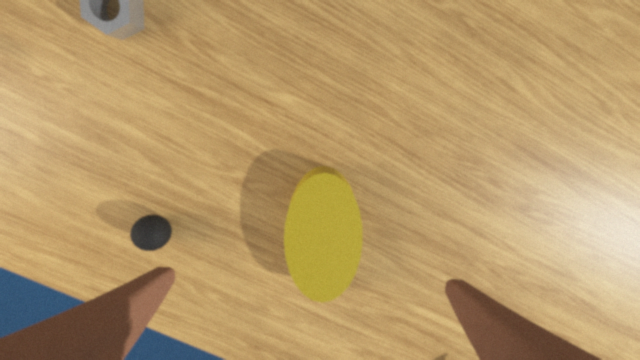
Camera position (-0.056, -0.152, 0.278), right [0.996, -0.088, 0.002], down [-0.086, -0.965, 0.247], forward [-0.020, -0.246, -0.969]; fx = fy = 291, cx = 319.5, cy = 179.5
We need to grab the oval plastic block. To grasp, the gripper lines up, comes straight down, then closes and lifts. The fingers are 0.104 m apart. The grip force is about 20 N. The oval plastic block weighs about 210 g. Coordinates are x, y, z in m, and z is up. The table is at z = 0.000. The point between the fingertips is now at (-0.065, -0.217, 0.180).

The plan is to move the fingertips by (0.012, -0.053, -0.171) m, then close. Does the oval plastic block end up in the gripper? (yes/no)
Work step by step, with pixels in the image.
Open fingertips: (280, 223) and (384, 228)
Their height above the table: 0.009 m
Way in: clear.
The fingers overlap it by 0.022 m from their tips.
Width at the pads: 0.072 m
Once gripped, the pads press on it head-on.
Weight: about 210 g
Center of mass: (323, 234), 0.007 m horizontally from the middle of where it's gripped
The pads can hold that.
Answer: yes

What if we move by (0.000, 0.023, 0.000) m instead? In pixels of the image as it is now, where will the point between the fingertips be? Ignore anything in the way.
(305, 225)

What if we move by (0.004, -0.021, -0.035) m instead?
(324, 277)

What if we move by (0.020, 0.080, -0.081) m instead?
(335, 77)

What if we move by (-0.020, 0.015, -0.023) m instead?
(264, 225)

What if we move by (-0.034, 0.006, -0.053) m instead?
(252, 220)

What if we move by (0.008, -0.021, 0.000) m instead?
(335, 323)

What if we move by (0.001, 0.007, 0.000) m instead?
(313, 263)

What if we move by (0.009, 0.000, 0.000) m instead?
(334, 278)
